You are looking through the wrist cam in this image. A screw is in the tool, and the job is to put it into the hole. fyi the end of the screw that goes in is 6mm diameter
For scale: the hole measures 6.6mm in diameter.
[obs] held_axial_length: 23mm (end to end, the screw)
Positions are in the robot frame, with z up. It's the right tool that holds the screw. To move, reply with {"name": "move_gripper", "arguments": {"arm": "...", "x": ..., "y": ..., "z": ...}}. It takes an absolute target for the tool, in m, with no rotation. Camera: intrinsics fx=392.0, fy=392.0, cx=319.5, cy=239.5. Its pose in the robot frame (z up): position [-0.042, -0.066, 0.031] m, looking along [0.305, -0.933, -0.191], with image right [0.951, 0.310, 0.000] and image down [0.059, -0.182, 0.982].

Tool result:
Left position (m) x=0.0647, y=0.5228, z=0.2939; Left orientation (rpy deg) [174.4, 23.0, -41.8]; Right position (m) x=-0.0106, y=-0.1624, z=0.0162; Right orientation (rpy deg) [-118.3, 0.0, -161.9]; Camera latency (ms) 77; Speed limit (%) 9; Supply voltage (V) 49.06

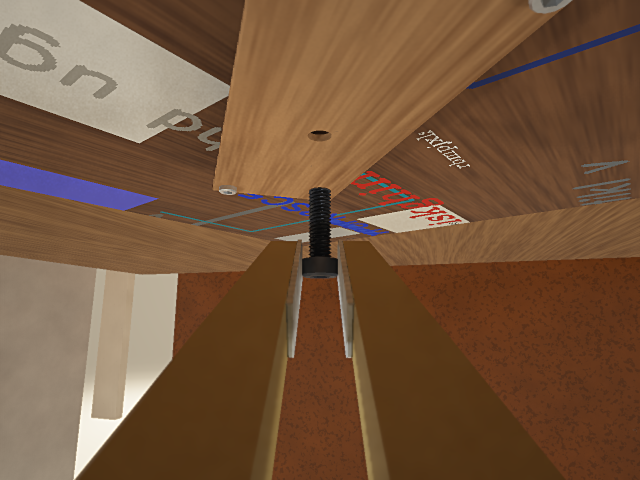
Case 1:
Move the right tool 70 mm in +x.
{"name": "move_gripper", "arguments": {"arm": "right", "x": 0.0594, "y": -0.1624, "z": 0.0162}}

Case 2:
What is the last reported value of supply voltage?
49.06 V
